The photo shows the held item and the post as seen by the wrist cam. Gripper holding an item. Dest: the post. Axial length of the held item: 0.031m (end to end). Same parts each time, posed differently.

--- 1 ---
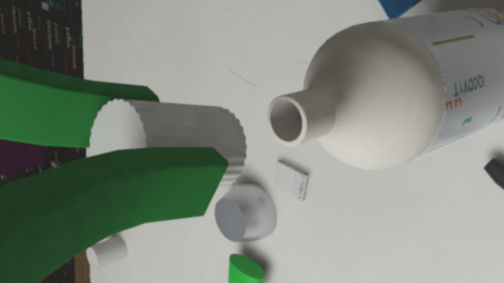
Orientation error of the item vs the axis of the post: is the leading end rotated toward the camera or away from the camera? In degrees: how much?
Away, 8°
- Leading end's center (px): [215, 148]
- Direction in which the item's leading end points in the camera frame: [0.72, 0.00, 0.69]

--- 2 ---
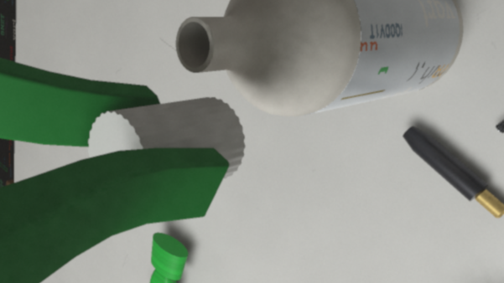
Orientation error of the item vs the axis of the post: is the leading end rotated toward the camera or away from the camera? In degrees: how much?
0°
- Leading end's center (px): [213, 138]
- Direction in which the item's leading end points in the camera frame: [0.72, -0.17, 0.68]

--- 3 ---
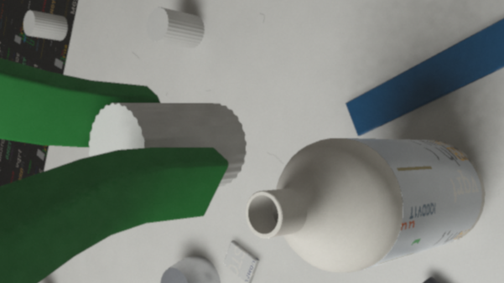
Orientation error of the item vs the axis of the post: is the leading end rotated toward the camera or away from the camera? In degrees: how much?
Toward, 1°
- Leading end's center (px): [215, 144]
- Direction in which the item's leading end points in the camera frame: [0.73, -0.06, 0.69]

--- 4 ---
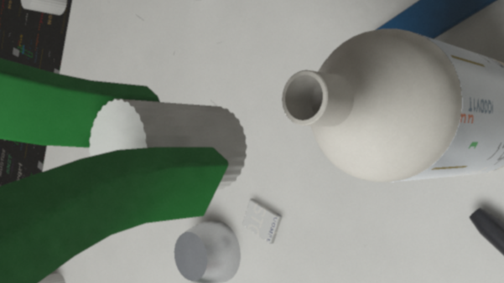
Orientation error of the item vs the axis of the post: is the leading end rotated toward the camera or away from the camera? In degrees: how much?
0°
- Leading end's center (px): [215, 147]
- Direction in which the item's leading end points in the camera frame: [0.72, 0.00, 0.69]

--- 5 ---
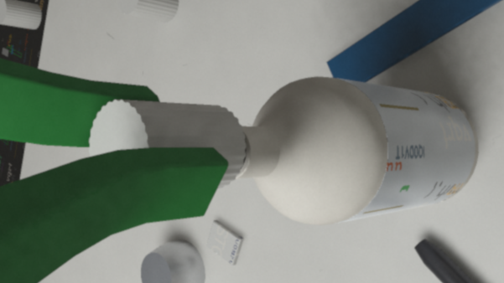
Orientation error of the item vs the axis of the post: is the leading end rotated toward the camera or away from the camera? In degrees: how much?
Away, 1°
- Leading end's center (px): [213, 146]
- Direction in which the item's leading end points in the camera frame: [0.70, -0.02, 0.71]

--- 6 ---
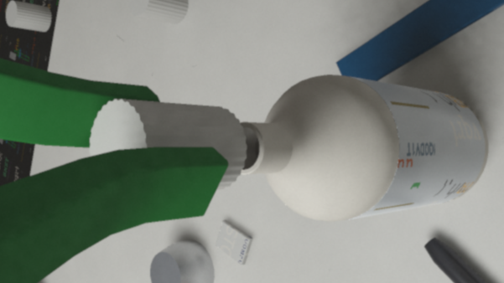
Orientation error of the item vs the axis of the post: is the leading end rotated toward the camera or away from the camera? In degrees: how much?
0°
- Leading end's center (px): [215, 148]
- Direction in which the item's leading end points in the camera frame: [0.72, 0.00, 0.69]

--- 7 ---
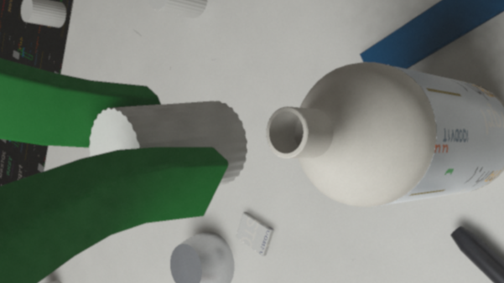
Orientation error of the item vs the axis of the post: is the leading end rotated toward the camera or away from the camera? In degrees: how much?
Toward, 3°
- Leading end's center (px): [217, 142]
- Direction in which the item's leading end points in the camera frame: [0.76, -0.11, 0.64]
